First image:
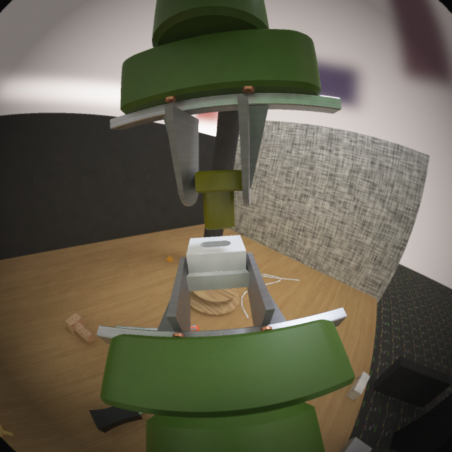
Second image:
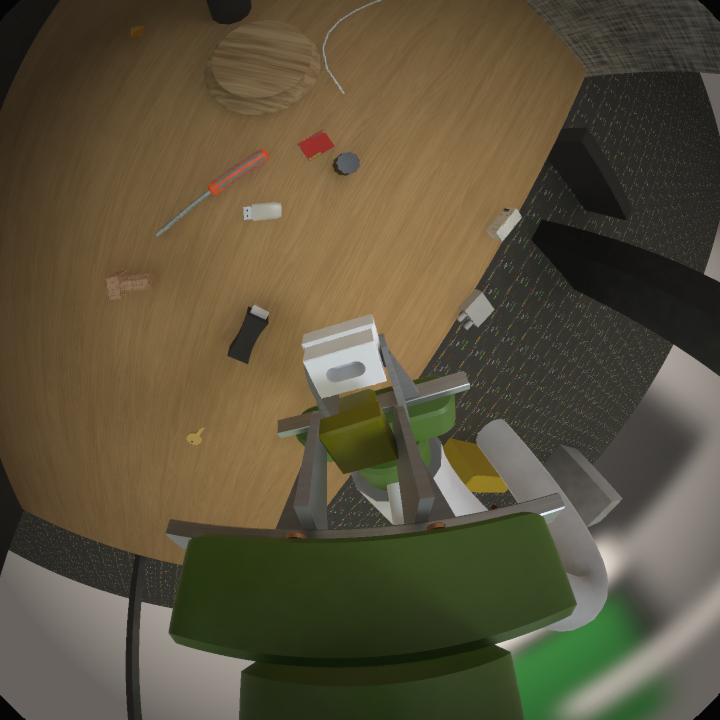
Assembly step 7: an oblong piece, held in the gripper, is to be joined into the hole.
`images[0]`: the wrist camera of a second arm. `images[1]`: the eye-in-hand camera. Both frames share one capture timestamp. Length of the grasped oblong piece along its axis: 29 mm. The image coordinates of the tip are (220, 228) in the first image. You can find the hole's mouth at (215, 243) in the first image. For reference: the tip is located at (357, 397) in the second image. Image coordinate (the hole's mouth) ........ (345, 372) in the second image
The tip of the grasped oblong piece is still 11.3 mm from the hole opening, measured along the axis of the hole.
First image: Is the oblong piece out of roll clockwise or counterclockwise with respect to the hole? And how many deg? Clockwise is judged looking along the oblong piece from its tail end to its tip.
4 degrees counterclockwise
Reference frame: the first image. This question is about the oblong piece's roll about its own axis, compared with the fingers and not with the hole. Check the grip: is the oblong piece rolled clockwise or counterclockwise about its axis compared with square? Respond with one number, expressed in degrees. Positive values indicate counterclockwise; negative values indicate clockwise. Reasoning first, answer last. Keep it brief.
Across its tip, its midline runs from (207, 229) to (232, 227)
Square in the fingers, that would run from (207, 227) to (232, 228)
So it's rolled about 18° counterclockwise
Final answer: 18
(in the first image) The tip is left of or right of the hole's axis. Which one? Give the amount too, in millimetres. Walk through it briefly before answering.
Tip at (220, 228), hole at (215, 243)
Gap along the axis ≈ 11.3 mm
Pushed straight in, it lands at (221, 247)
Its miss has a component of 5.4 px right
Scale that way ≈ 1.82 px/mm
Offset = 5.4 / 1.82 = 3.0 mm
Final answer: 3.0 mm right
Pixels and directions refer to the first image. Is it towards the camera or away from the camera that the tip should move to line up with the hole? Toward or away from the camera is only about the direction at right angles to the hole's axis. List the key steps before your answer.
The first image: tip at (220, 228), hole at (215, 243)
The second image: tip at (357, 397), hole at (345, 372)
Let g be the gap along the axis, d the offset away from the first image's camera, and s the offset to the right in the first image
s ≈ 2.9 mm
In the first image it looks 7.9 mm out along the axis: 0.91 g + 0.41 d - 0.01 s = 7.9
In the second image it looks 10.4 mm out along the axis: 0.58 g - 0.78 d - 0.23 s = 10.4
Solving: g = 11.3 mm, d = -5.8 mm
Final answer: Away
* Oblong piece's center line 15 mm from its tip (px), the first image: (218, 199)
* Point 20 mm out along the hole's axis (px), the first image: (213, 209)
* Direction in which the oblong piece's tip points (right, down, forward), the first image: [0.04, 0.96, 0.28]
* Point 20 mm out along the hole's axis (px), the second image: (346, 403)
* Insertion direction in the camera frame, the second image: [-0.05, -0.54, 0.84]
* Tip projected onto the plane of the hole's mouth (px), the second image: (356, 380)
